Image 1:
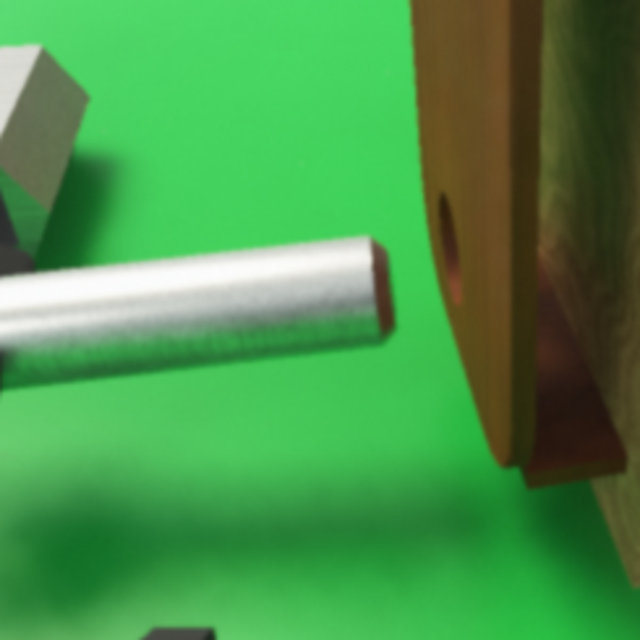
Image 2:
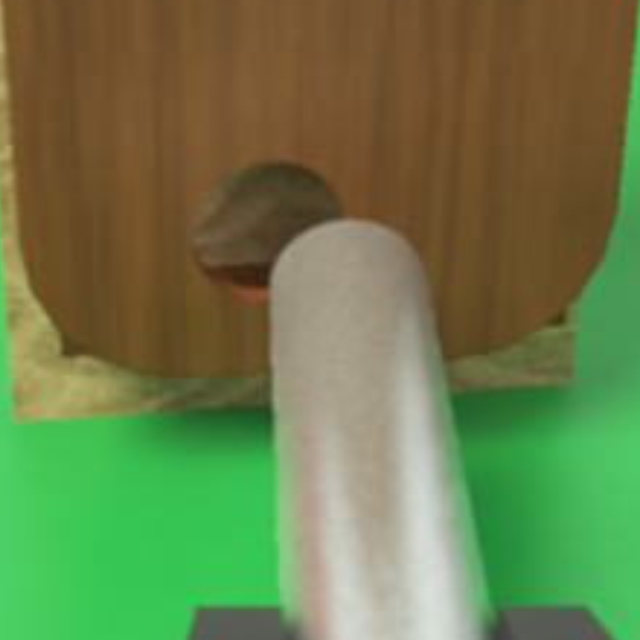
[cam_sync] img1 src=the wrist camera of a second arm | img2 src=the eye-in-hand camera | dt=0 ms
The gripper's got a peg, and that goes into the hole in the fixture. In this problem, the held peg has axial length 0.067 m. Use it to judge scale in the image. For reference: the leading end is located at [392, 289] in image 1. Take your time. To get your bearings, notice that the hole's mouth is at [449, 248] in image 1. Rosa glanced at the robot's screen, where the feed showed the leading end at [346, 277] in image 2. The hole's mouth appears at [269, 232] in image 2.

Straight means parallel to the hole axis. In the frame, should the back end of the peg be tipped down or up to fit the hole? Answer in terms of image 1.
down

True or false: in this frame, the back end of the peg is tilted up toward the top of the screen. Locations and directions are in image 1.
True

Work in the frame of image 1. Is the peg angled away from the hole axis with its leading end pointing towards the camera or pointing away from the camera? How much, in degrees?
7° towards

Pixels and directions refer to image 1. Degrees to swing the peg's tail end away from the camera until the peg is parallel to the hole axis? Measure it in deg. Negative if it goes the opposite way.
-7

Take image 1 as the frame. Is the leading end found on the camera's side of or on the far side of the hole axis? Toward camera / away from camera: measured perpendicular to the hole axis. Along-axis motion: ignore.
camera's side

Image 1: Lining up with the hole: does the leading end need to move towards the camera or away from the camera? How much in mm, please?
5 mm away
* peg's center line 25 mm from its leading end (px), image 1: [202, 311]
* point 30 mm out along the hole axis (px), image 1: [227, 280]
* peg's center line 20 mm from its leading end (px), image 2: [360, 398]
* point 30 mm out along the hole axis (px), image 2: [317, 391]
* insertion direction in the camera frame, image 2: [-0.11, -0.44, 0.89]
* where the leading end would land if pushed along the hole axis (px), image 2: [331, 235]
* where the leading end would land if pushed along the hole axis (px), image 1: [459, 280]

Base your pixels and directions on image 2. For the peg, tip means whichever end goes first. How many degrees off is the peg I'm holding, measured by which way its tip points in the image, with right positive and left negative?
7°

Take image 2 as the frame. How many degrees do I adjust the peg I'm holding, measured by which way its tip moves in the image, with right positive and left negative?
-7°
